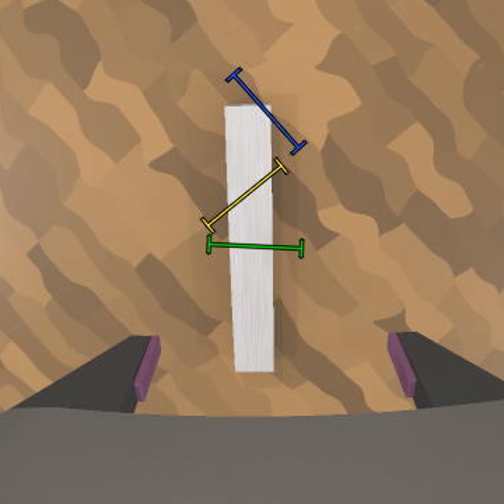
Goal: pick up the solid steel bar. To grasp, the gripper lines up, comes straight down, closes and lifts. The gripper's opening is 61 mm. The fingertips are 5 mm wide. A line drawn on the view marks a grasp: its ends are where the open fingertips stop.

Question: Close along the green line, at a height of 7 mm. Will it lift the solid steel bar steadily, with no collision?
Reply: Yes.
